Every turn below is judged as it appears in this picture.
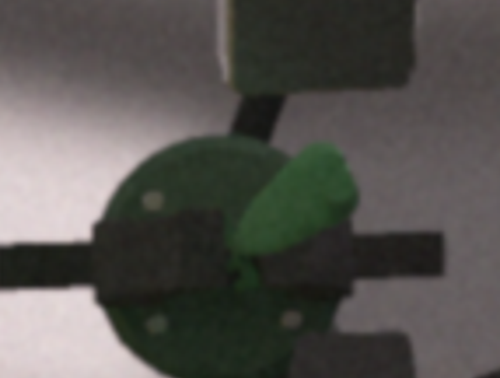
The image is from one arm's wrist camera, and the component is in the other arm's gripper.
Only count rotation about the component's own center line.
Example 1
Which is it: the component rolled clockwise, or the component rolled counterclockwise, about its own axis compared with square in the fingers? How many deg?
counterclockwise, 23°
